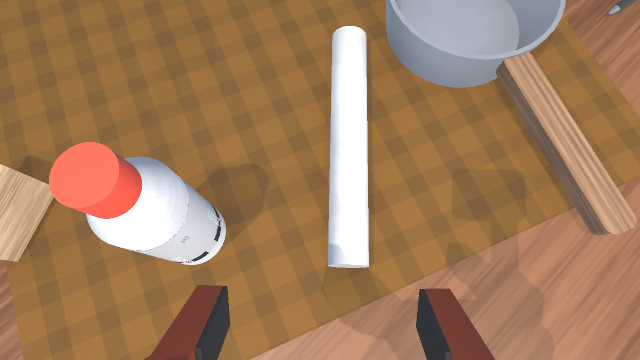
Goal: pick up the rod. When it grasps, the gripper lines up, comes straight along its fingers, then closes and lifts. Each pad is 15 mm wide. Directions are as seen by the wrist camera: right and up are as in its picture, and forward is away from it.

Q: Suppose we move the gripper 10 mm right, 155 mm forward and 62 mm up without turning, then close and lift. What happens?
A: It's held firmly, and lifts cleanly.

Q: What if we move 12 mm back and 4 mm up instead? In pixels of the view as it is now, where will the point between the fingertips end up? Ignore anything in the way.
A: [323, 305]
